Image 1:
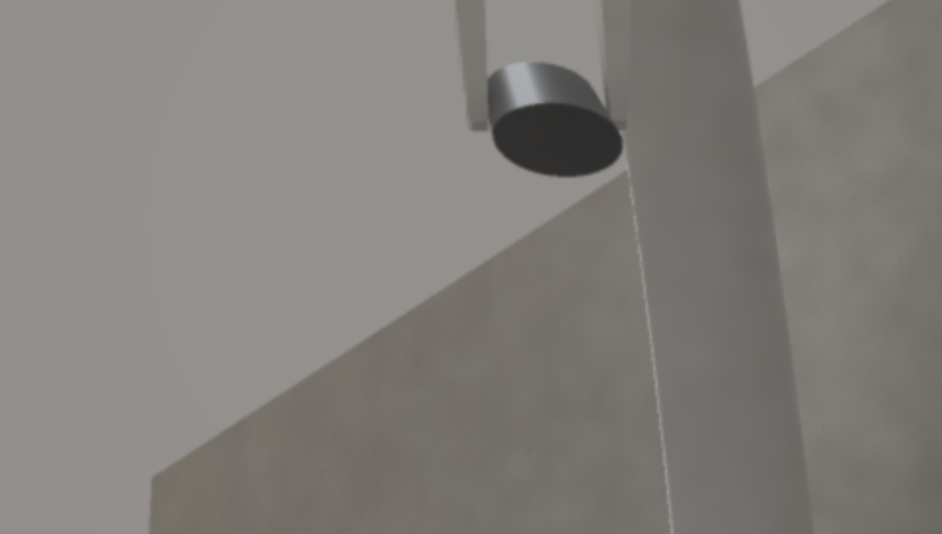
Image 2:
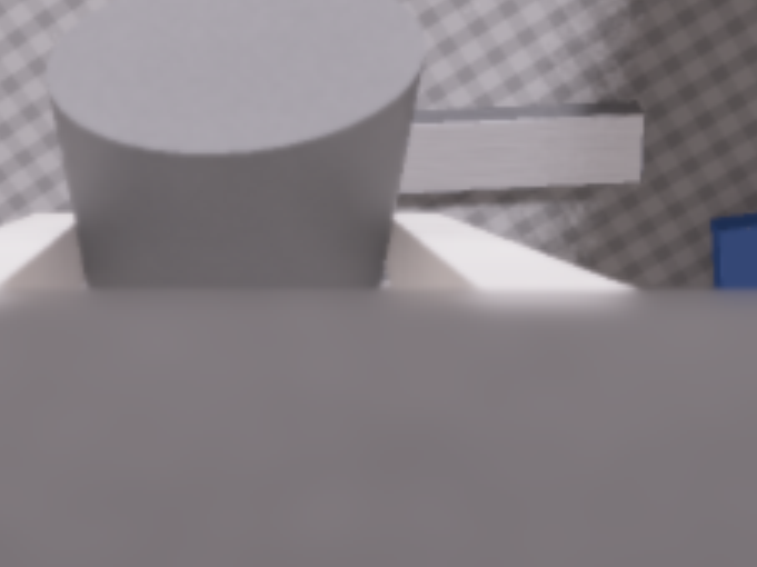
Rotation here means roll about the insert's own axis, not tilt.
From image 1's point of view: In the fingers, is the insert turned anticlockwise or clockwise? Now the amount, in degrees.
Clockwise, 8°

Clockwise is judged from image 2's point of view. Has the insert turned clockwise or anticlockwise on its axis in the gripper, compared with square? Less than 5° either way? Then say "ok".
Anticlockwise

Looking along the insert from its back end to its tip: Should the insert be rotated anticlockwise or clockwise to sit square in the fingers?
Clockwise

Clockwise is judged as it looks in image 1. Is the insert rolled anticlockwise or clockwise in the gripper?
Clockwise
